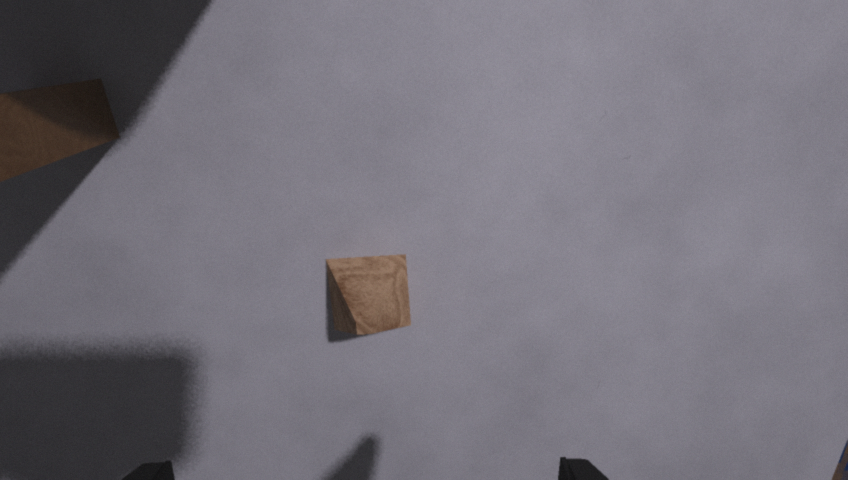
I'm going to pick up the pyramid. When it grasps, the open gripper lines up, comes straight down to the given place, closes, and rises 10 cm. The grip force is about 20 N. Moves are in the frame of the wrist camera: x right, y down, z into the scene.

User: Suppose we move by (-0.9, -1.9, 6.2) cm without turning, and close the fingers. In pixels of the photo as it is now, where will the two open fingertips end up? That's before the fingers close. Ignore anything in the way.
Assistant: (231, 337) and (487, 336)

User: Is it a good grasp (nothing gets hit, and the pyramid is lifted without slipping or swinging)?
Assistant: No
